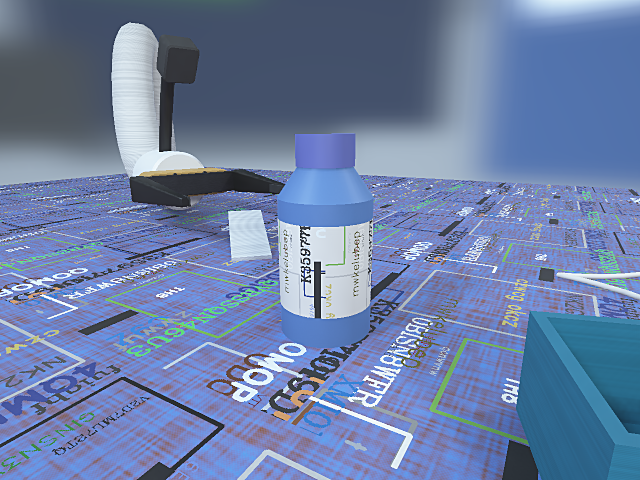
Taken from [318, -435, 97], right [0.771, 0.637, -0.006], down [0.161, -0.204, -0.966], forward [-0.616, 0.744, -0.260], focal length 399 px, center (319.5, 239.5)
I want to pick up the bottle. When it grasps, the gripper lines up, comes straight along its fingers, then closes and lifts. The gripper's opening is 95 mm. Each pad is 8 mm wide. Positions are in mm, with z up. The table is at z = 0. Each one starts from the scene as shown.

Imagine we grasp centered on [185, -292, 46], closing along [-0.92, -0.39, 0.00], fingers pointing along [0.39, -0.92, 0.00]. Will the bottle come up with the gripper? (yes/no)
yes

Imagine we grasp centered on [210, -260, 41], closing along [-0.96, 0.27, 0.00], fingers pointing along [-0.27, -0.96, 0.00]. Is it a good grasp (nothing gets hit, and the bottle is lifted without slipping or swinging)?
No
